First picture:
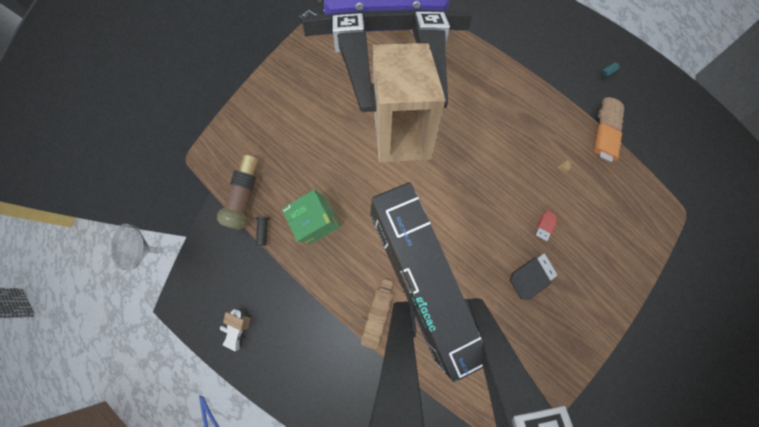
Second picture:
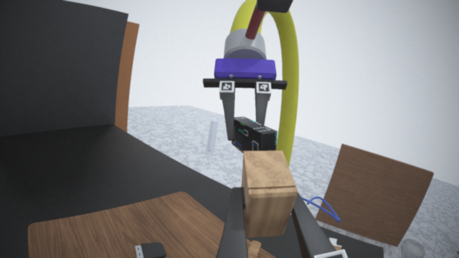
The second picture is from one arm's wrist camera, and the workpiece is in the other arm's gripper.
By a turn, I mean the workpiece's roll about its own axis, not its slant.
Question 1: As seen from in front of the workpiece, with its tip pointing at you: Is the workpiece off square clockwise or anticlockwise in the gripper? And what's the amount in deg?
1.9° anticlockwise
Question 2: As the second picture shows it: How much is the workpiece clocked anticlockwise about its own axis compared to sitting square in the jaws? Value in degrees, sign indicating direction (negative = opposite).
+1.9
